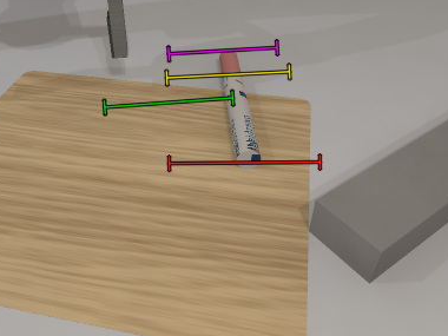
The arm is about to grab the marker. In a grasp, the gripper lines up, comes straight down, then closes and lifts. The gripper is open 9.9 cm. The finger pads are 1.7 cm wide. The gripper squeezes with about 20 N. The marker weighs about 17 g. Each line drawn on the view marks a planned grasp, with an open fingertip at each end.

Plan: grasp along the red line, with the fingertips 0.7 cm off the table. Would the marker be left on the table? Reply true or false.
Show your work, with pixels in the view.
Open fingertips: [169, 163] and [319, 162]
Way in: clear.
The fingers overlap it by 0.9 cm from their tips.
Width at the pads: 1.5 cm
Once gripped, the pads press on it head-on.
Weight: about 17 g
Center of mass: [236, 100], 6.8 cm horizontally from the middle of where it's gripped
The pads can hold that.
Answer: false
